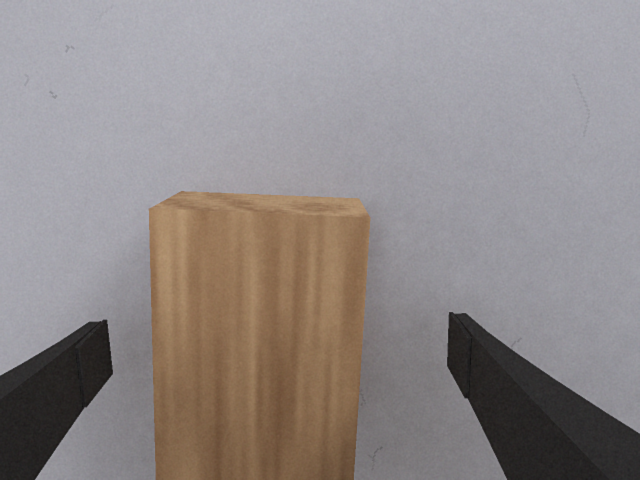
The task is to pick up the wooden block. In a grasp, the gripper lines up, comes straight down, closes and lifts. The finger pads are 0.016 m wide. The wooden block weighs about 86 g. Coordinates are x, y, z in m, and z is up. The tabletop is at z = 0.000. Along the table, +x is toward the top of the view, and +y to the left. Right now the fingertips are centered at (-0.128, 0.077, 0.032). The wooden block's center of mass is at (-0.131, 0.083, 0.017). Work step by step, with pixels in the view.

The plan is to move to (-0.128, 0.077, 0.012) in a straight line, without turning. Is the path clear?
Path of the gripper's tip: (279, 342) to (283, 316)
Height above the table: 0.032 m to 0.012 m
Nothing is in the way.
Answer: Yes
